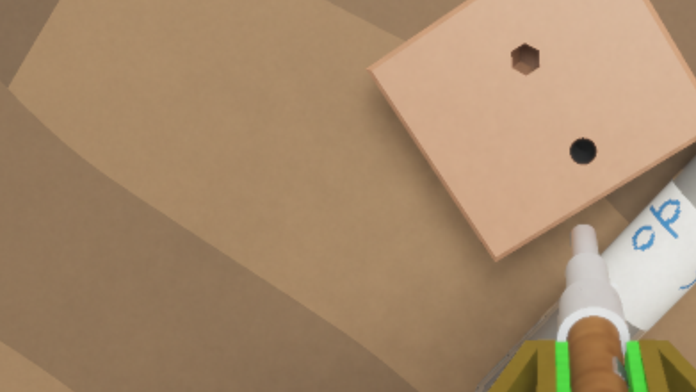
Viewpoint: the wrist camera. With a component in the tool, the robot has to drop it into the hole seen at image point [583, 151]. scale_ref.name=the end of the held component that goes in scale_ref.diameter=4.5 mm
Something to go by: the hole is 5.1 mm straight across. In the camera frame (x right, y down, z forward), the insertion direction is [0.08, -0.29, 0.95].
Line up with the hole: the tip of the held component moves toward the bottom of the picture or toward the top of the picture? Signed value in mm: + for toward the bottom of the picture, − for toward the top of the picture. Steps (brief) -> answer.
Tip at (583, 235), hole at (583, 151)
Gap along the axis ≈ 17.9 mm
Pushed straight in, it lands at (587, 212)
Its miss has a component of 60.7 px toward the bottom of the picture
Scale that way ≈ 5.25 px/mm
Offset = 60.7 / 5.25 = 11.6 mm
So: -11.6
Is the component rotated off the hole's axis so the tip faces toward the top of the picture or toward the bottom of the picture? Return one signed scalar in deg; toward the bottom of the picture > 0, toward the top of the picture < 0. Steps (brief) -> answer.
Tip at (583, 235)
50 mm back along its center line: (597, 386)
If it were straight, that would be at (567, 336)
The difference has a component of 50.5 px toward the bottom of the picture
At about 7.44 px/mm, that's 50.5 / 7.44 = 6.8 mm
Its tail end leans asin(6.8 / 50) = 8° that way, so its tip points toward the top of the picture
So: -8
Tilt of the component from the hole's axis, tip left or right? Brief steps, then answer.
Tip at (583, 235)
50 mm back along its center line: (597, 386)
If it were straight, that would be at (567, 336)
The difference has a component of 30.9 px right
At about 7.97 px/mm, that's 30.9 / 7.97 = 3.9 mm
Its tail end leans asin(3.9 / 50) = 4° that way, so its tip points left
So: left
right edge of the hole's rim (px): (596, 151)
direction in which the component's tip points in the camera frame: [0.00, -0.42, 0.91]
